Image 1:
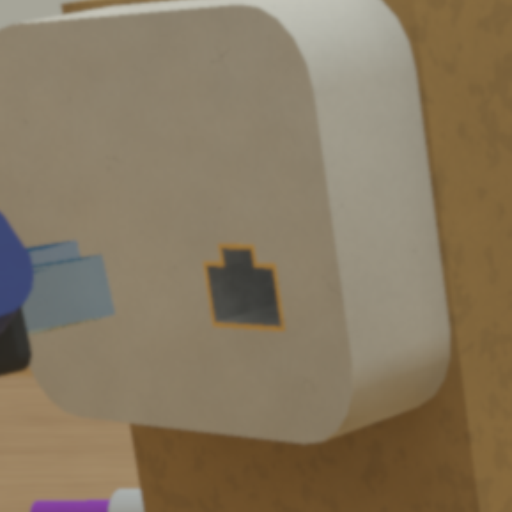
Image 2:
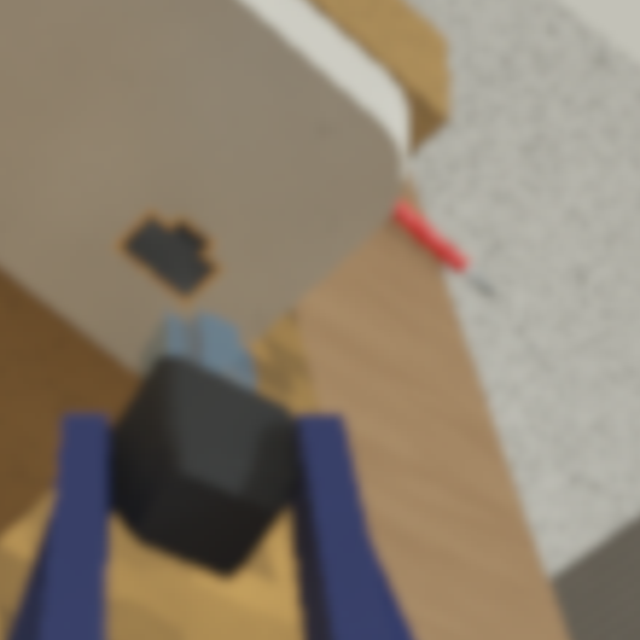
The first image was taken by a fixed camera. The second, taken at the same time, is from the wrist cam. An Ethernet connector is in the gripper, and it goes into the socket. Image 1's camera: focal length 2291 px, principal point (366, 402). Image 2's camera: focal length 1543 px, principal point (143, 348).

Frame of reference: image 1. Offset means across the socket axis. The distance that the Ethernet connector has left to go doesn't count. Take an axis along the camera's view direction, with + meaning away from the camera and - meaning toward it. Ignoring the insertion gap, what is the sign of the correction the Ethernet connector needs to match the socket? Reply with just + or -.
+

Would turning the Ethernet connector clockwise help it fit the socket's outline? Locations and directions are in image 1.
Yes.

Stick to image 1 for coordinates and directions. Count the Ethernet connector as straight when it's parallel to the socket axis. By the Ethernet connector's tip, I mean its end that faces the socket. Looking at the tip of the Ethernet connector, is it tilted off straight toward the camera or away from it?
Away

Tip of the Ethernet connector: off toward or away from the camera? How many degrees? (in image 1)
Away, 8°

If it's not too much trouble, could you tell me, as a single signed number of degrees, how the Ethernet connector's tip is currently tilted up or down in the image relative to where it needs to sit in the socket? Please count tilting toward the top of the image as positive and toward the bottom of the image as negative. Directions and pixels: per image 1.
-4°

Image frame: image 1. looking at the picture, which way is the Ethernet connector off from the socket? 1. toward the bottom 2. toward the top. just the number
2

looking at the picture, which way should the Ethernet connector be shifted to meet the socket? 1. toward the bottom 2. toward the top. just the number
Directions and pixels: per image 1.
1

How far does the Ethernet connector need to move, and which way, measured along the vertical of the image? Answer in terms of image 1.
5.5 mm toward the bottom
